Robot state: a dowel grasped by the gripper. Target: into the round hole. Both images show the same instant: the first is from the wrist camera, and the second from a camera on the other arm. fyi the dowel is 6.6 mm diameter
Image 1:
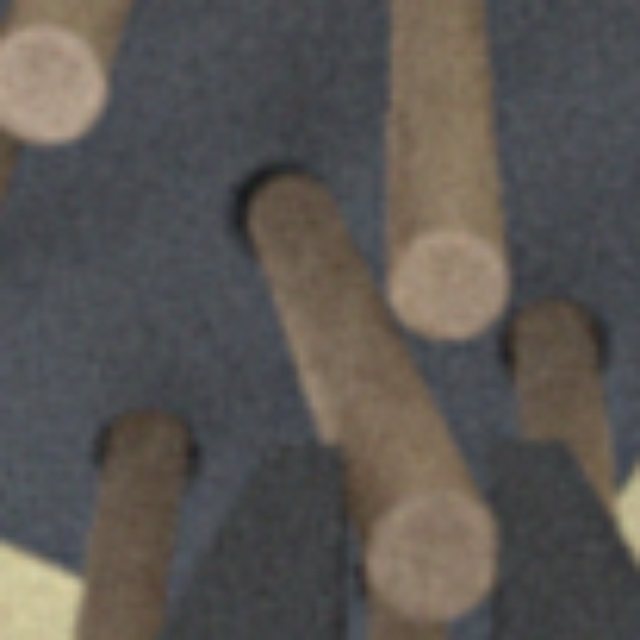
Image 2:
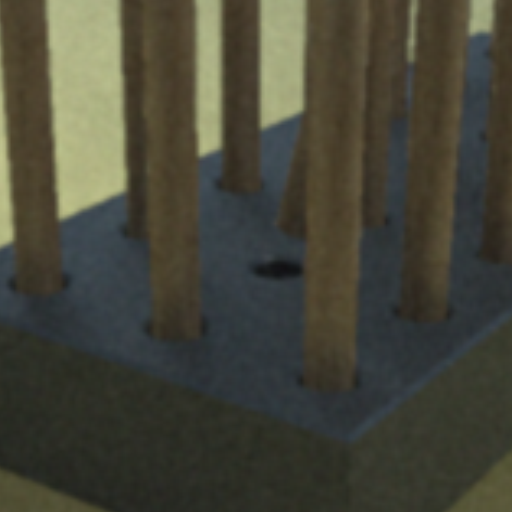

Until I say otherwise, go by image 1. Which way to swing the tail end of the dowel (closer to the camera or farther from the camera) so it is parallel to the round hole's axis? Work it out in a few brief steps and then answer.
Leading end at x=293, y=218
50 mm back along its center line: x=372, y=408
If it were straight, that would be at x=262, y=570
The difference has a component of 158.4 px closer to the camera
At about 14.9 px/mm, that's 158.4 / 14.9 = 10.6 mm
Its tail end leans asin(10.6 / 50) = 12° that way, so its leading end points farther from the camera
So: Farther
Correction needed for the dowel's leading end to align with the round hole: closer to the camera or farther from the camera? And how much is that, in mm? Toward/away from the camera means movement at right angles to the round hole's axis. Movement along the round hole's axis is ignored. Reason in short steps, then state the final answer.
Image 1: leading end at x=293, y=218, round hole at x=283, y=215
Image 2: leading end at x=298, y=227, round hole at x=278, y=266
Let g be the gap along the axis, d the offset away from image 1's camera, and s the offset to the right in image 1
s ≈ 0.7 mm
In image 1 it looks 0.1 mm out along the axis: 0.41 g + 0.91 d = 0.1
In image 2 it looks 5.8 mm out along the axis: 0.91 g + 0.08 d - 0.4 s = 5.8
Solving: g = 6.9 mm, d = -3.0 mm
So: 3.0 mm farther
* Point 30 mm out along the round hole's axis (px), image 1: x=266, y=396
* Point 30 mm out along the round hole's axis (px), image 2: x=281, y=72
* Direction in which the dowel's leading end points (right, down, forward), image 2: [-0.23, 0.80, 0.55]
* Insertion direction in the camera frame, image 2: [-0.04, 0.90, 0.44]
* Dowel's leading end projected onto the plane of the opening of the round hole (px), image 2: x=297, y=270
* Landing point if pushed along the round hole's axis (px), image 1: x=296, y=181
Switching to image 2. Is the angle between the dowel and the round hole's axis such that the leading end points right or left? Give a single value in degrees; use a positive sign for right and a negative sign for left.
-11
